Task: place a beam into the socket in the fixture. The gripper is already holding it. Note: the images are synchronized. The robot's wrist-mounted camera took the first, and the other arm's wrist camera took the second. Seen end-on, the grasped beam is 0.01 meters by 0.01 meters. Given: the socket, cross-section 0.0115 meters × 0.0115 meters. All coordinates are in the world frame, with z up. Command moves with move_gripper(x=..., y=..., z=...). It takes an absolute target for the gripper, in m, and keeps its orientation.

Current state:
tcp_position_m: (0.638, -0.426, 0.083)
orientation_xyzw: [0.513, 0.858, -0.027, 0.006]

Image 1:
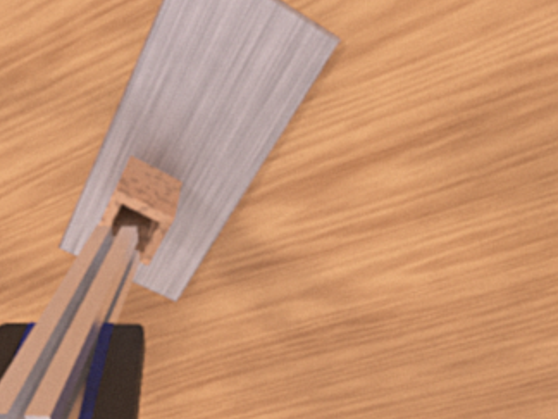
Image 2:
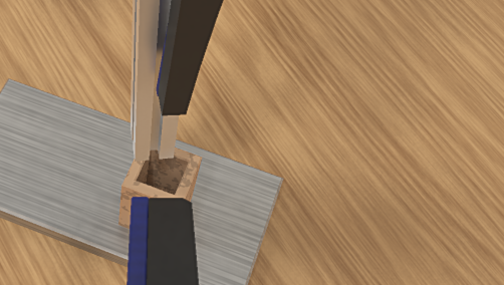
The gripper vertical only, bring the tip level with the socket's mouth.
move_gripper(x=0.638, y=-0.426, z=0.067)

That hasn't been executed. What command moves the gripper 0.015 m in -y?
move_gripper(x=0.638, y=-0.441, z=0.083)
